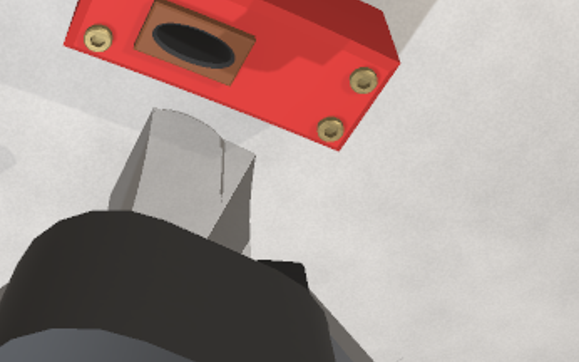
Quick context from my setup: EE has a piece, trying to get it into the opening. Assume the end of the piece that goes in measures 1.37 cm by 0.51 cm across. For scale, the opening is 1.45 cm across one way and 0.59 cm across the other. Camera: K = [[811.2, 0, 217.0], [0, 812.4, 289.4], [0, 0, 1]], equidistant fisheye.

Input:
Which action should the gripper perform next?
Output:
Swing the piece's rear end 12° away from the camera, pivoting on its tip. Shift the piece 8 mm towards the camera. Then slide it straight in.

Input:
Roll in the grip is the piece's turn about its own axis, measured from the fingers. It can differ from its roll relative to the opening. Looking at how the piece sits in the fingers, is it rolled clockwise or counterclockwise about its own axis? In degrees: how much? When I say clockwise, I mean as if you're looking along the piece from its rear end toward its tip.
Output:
23° clockwise

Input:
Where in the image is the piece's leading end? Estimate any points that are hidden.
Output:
(188, 129)

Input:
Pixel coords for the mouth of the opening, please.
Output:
(194, 46)

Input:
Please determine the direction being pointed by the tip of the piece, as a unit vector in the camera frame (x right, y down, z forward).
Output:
[0.02, -0.56, 0.83]

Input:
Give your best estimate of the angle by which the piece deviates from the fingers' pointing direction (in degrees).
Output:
7

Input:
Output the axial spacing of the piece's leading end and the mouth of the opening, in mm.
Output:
15

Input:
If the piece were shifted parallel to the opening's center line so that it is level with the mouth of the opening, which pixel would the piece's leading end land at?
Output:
(191, 82)

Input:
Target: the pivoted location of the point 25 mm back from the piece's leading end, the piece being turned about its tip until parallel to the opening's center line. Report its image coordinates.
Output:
(182, 227)
